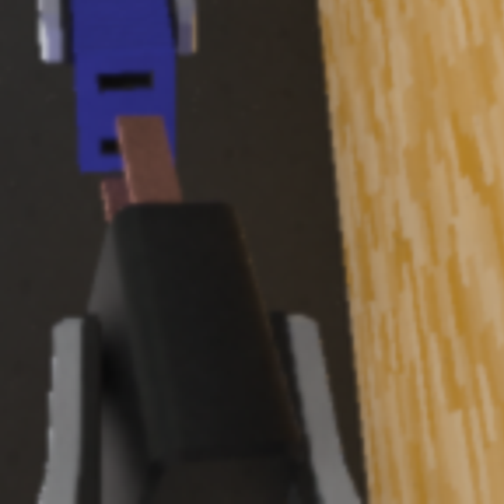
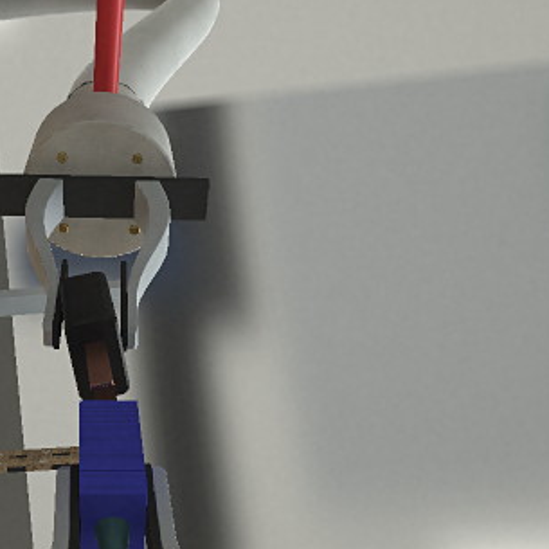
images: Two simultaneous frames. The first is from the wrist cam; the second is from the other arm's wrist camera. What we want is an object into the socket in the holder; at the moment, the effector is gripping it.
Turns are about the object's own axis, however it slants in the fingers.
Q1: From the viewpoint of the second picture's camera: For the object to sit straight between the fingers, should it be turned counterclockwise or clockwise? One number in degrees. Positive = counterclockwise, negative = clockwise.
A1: -10.8

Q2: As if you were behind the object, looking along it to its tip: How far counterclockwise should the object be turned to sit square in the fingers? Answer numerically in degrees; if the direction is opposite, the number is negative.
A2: 10.8
